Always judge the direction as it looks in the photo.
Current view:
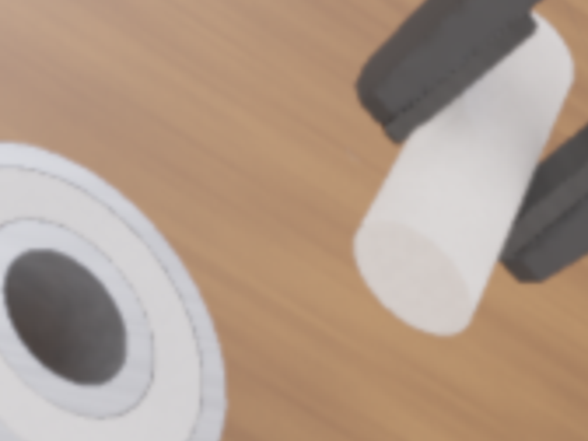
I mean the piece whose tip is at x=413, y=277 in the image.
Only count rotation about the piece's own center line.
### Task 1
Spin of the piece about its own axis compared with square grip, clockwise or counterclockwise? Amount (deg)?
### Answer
counterclockwise, 4°

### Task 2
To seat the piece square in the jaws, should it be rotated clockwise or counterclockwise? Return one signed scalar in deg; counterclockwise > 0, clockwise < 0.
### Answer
-4
